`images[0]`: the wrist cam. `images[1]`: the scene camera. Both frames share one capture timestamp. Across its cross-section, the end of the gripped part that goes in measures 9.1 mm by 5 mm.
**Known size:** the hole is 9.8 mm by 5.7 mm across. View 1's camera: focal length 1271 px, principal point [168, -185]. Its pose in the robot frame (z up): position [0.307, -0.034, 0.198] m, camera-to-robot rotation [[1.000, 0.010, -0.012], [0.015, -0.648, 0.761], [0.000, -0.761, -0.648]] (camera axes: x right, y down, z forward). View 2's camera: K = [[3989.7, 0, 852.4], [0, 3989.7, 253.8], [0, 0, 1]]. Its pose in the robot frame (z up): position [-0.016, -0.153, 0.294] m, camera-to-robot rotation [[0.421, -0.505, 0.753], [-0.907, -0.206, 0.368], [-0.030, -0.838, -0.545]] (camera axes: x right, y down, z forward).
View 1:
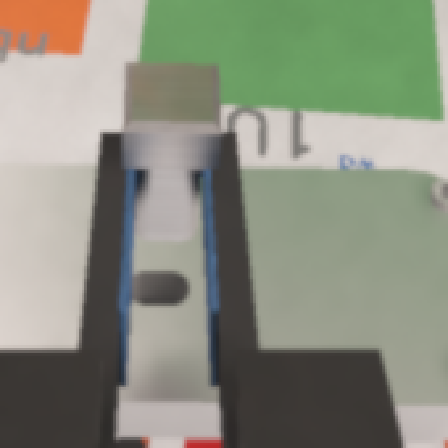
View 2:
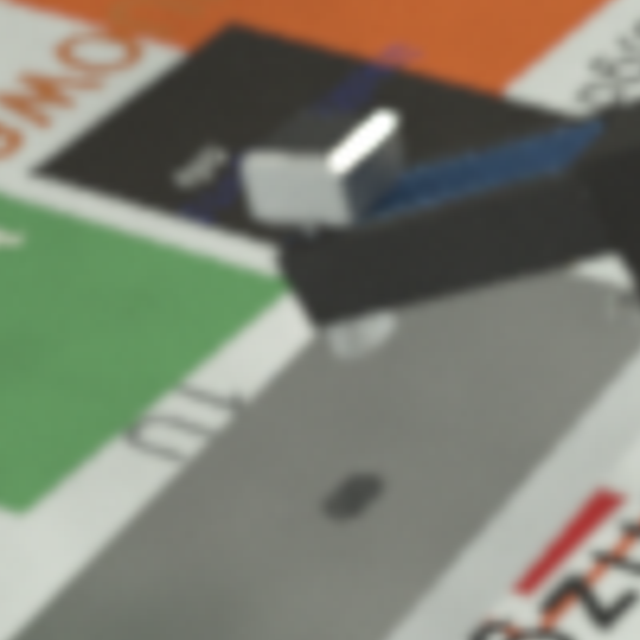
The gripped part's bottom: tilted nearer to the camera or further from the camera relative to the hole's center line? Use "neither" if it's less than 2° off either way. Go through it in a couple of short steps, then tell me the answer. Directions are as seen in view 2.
If it were straight, the gripped part would be seen about 56° from end-on
It's seen about 63° from end-on
Its top leans 63 - 56 = 7° further from the camera, so its bottom points nearer to the camera
So: nearer
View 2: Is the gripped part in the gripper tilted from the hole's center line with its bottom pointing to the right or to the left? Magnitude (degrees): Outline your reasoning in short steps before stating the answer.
Bottom at [364, 338]
20 mm back along its center line: [329, 186]
If it were straight, that would be at [346, 192]
The difference has a component of 16.8 px to the left
At about 8.87 px/mm, that's 16.8 / 8.87 = 1.9 mm
Its top leans asin(1.9 / 20) = 5° that way, so its bottom points to the right
So: right, 5°
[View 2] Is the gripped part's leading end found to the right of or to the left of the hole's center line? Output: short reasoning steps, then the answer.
Bottom at [364, 338], hole at [353, 496]
Gap along the axis ≈ 23.0 mm
Pushed straight in, it lands at [382, 497]
Its miss has a component of 29.3 px to the right
Scale that way ≈ 8.44 px/mm
Offset = 29.3 / 8.44 = 3.5 mm
So: right
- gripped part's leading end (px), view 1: [165, 227]
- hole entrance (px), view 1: [158, 288]
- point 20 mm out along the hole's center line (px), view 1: [157, 217]
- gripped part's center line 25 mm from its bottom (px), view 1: [172, 100]
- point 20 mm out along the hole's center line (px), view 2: [336, 358]
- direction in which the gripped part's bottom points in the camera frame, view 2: [0.14, 0.88, 0.46]
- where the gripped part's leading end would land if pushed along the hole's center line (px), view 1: [165, 308]
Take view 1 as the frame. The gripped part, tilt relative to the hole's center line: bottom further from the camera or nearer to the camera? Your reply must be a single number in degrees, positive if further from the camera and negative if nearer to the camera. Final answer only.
-8
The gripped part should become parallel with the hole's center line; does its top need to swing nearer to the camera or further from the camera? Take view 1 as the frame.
nearer
